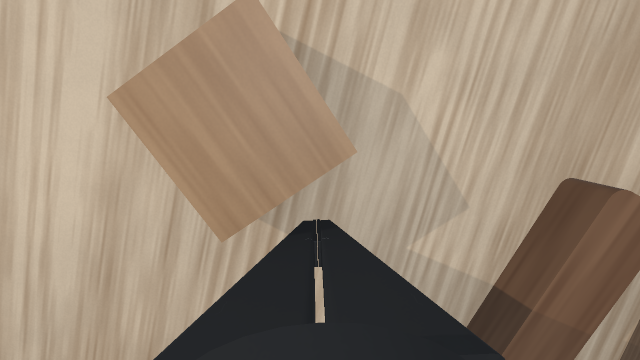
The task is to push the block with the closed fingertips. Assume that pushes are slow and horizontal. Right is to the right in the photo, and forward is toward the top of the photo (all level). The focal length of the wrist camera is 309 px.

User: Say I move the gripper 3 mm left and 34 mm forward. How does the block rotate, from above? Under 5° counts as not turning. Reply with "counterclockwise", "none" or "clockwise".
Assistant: counterclockwise
